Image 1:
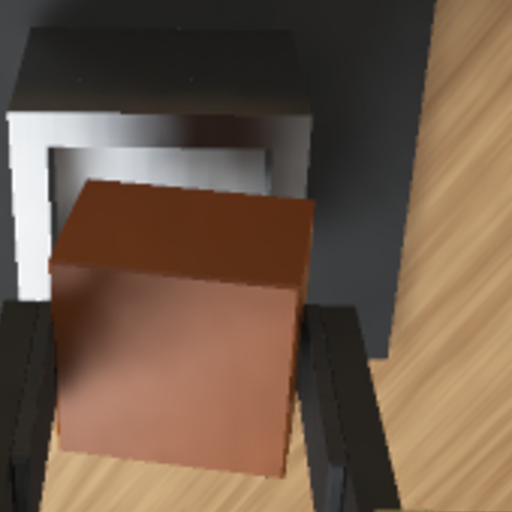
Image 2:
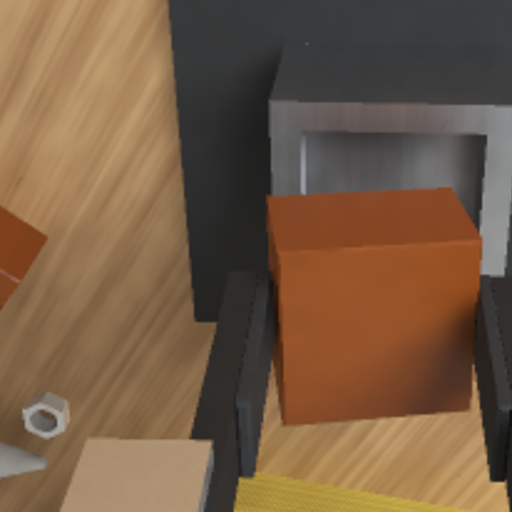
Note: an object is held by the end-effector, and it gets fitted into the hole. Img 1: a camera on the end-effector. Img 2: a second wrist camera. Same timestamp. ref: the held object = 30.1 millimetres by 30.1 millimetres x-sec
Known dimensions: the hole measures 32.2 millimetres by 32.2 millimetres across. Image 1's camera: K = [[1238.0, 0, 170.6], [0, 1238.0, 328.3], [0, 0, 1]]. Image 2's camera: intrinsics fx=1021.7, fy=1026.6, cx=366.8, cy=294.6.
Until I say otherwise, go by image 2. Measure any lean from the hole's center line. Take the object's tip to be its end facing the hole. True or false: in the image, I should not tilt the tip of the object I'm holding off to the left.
True

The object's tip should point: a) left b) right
b

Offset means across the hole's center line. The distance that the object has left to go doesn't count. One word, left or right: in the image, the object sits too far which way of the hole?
left

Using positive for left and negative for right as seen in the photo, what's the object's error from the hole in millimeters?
+5.4 mm

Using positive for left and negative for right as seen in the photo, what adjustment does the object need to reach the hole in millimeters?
-5.4 mm

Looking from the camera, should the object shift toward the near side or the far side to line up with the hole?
Near side

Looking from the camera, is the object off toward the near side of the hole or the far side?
Far side

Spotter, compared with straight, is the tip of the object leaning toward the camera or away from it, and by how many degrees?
Away from the camera, 2.1°

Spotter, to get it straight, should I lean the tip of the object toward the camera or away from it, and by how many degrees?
Toward the camera, 2.1°
